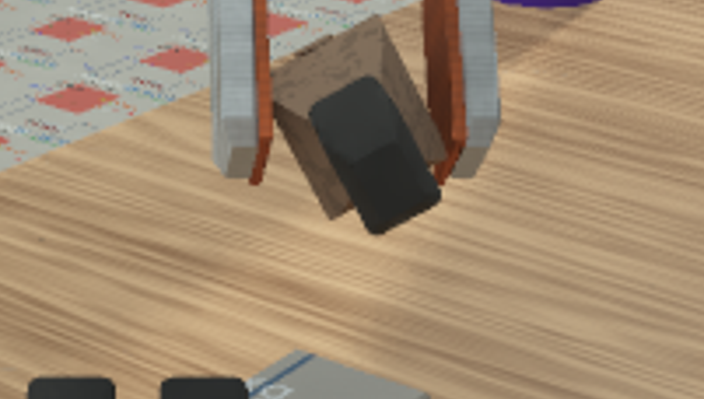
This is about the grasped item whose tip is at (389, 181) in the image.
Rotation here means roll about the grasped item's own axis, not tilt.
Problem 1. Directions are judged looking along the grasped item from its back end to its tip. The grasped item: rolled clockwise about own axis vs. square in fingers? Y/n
yes
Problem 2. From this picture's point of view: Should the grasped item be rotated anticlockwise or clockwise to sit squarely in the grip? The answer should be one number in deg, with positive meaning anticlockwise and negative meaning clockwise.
-30
